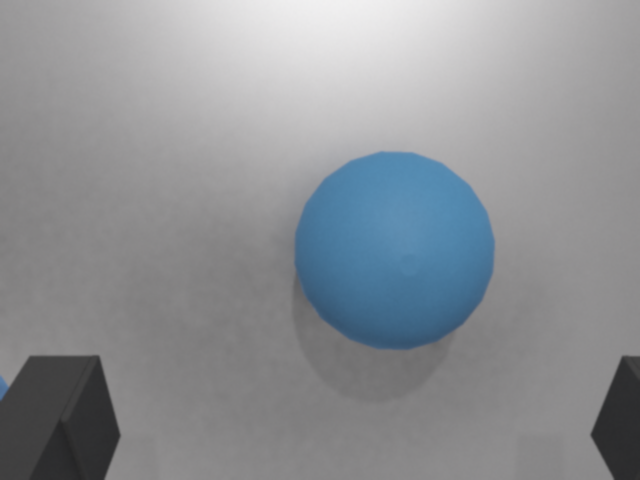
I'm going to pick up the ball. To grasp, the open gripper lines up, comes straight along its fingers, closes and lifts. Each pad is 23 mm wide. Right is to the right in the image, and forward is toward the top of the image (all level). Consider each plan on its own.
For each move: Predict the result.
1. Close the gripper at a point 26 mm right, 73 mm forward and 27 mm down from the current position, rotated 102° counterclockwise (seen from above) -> A finger hits the ball on the way in.
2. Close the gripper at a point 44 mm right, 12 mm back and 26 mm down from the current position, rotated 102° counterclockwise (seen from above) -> A finger hits the ball on the way in.
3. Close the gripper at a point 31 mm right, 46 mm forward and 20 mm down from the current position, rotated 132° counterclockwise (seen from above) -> It slips out as the fingers close.
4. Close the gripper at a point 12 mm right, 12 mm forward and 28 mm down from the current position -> It's held firmly, and lifts cleanly.
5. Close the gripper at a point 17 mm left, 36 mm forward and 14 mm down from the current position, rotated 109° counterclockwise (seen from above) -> A finger catches its edge, and pushes it aside.
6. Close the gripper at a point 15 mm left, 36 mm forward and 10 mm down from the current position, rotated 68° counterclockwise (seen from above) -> It slips out as the fingers close.
